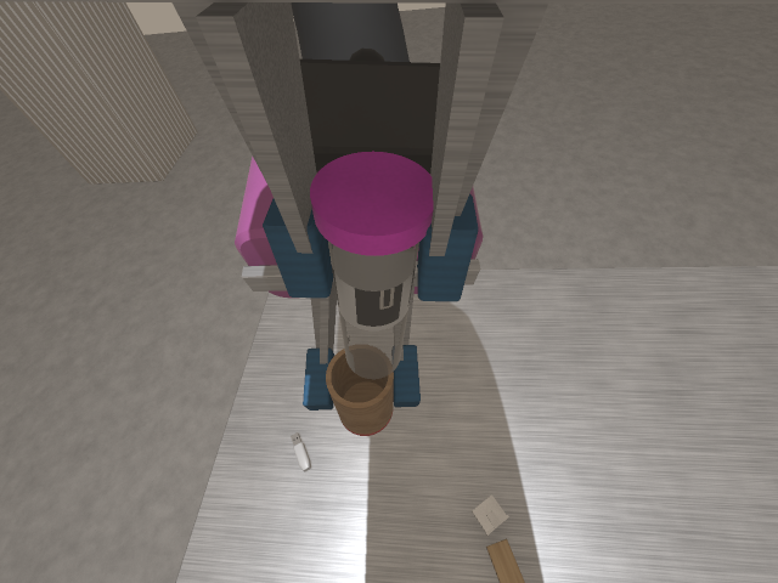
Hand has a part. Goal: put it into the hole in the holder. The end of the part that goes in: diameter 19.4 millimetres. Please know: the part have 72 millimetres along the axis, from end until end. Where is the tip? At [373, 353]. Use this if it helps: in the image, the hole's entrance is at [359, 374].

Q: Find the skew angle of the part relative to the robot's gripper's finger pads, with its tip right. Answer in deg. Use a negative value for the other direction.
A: -3

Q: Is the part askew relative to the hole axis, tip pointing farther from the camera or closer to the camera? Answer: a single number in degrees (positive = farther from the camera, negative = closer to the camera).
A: 2

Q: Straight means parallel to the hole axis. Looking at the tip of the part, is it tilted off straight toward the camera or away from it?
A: Away

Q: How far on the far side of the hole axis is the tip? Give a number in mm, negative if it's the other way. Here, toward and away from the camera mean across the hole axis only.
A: 6

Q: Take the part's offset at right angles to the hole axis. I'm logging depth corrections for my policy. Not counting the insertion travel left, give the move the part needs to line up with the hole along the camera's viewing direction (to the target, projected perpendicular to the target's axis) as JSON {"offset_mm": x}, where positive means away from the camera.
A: {"offset_mm": -6}

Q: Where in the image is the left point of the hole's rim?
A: [331, 378]

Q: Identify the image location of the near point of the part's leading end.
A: [376, 377]

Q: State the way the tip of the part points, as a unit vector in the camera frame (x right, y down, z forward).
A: [-0.04, 0.57, 0.82]

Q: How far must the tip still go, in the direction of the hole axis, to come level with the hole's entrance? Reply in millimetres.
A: 3 mm

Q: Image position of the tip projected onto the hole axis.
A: [359, 371]

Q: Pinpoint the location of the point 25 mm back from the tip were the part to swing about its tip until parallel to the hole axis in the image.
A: [369, 316]

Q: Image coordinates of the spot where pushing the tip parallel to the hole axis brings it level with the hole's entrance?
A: [373, 357]

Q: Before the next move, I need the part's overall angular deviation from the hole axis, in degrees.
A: 3

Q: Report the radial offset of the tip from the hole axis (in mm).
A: 8
